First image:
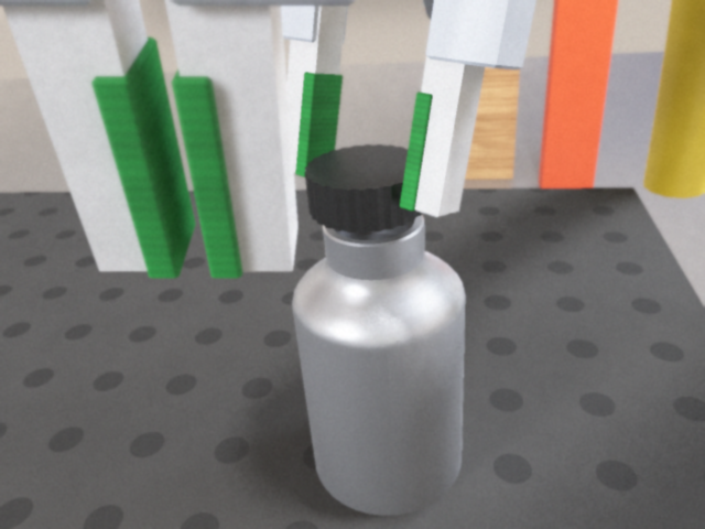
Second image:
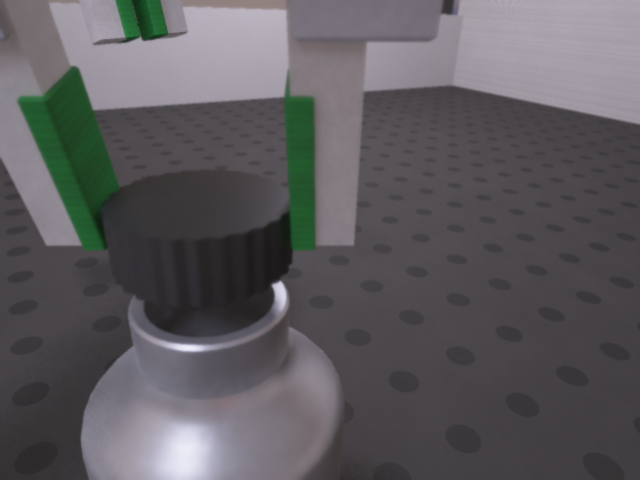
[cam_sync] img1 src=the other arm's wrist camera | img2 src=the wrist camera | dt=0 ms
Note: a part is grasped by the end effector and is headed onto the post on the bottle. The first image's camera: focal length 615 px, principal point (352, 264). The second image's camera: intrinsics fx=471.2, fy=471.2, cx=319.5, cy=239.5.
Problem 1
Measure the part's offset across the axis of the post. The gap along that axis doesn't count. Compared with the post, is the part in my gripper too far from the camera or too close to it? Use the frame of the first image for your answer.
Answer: It's too close to the camera.
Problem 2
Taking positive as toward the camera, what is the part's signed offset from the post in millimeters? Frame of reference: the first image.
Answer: +4.4 mm
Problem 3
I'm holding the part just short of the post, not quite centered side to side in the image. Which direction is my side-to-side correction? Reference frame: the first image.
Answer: Rightward.
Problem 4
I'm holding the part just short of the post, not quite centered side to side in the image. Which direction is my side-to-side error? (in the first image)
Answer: Leftward.
